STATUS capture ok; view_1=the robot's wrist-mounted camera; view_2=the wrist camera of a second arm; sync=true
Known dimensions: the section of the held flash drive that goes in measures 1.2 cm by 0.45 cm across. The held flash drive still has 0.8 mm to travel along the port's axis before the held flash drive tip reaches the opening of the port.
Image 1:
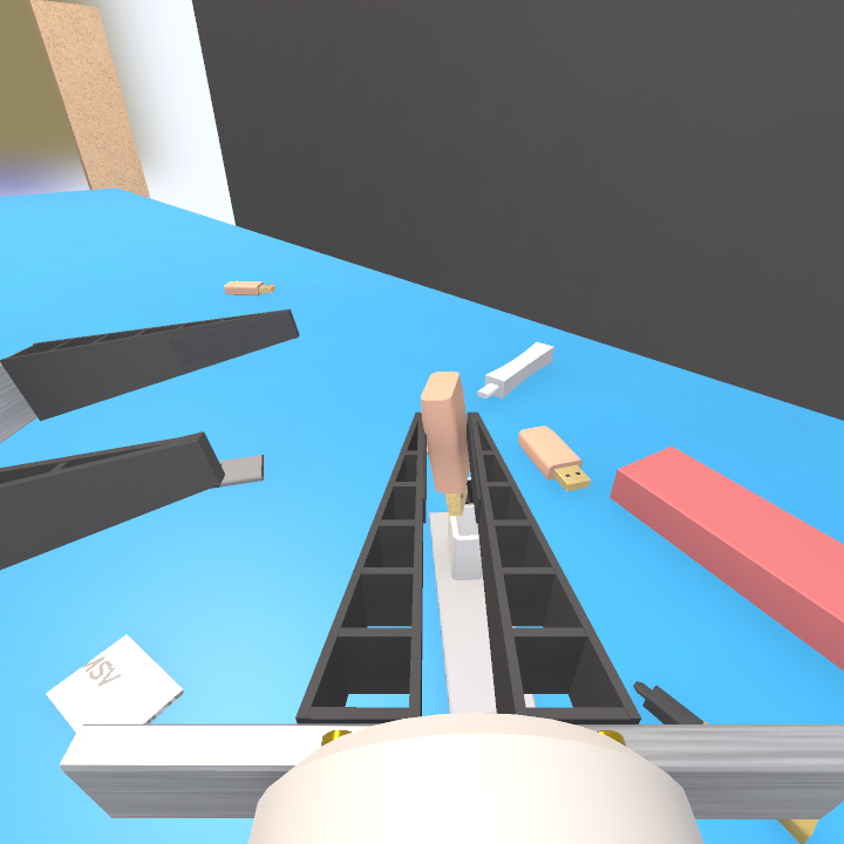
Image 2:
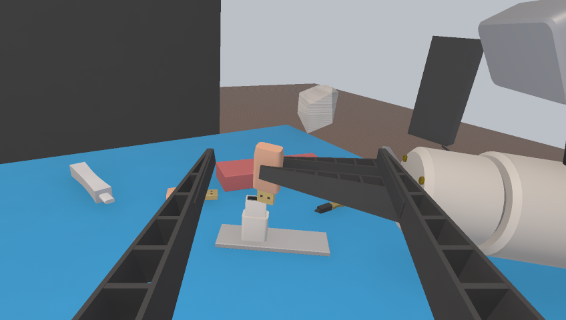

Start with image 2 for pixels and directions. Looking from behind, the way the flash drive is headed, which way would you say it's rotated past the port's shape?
Clockwise.
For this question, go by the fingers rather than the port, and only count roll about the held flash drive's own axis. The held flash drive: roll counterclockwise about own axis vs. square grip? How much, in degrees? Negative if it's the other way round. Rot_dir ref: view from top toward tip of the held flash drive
-13
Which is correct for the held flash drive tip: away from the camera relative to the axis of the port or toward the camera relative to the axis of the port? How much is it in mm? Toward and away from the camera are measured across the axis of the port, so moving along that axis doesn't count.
toward, 4.7 mm
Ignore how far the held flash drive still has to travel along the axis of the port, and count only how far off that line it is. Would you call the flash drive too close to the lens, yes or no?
Yes
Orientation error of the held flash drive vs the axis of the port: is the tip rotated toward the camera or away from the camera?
away
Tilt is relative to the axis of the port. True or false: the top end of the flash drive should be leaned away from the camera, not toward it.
True
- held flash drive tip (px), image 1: (458, 503)
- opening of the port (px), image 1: (468, 491)
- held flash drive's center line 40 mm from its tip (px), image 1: (442, 398)
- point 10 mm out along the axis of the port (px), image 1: (470, 468)
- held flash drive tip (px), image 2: (265, 201)
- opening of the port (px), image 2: (256, 198)
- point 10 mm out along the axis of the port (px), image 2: (257, 186)
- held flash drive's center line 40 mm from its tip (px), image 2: (269, 152)
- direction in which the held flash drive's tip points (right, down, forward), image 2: [-0.08, 0.85, 0.52]
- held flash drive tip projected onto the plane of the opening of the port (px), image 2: (265, 202)
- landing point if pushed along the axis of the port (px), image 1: (458, 505)
